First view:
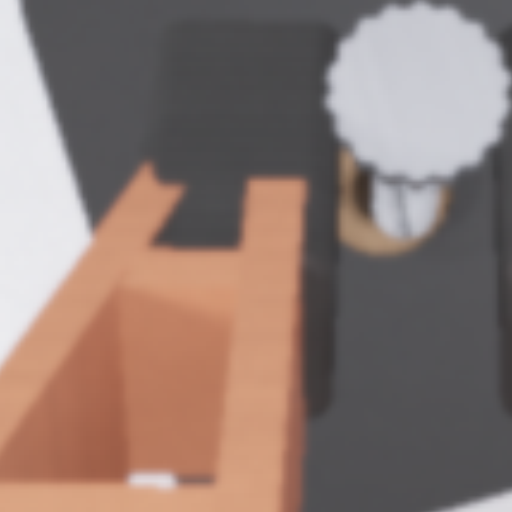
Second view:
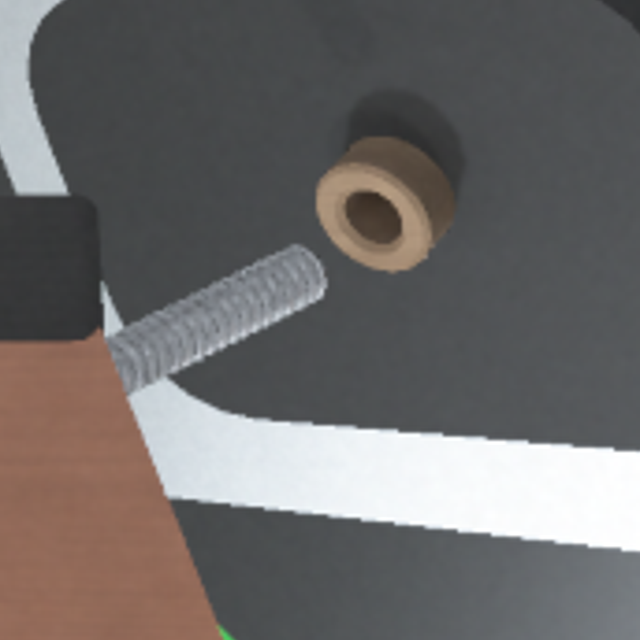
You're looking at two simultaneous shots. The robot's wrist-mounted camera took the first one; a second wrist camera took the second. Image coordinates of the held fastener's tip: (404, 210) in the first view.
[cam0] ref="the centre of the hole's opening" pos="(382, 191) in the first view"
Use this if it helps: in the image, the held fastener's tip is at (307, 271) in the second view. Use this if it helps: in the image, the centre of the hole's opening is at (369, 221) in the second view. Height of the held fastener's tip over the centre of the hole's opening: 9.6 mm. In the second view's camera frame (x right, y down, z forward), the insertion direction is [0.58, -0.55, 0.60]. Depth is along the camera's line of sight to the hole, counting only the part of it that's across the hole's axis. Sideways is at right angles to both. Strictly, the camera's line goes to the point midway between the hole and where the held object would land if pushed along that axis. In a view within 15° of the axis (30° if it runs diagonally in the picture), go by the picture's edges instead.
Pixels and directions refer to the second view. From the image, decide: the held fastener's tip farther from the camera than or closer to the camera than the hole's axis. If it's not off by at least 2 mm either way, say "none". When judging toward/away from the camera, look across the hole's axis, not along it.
closer
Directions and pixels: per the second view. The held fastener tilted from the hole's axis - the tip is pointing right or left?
right
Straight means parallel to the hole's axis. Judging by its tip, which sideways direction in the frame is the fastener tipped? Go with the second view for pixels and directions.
Right
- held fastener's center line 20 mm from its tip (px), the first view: (412, 143)
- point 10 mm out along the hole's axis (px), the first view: (363, 200)
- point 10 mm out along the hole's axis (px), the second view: (296, 303)
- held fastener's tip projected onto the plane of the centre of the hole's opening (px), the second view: (378, 192)
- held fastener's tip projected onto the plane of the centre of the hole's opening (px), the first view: (420, 200)
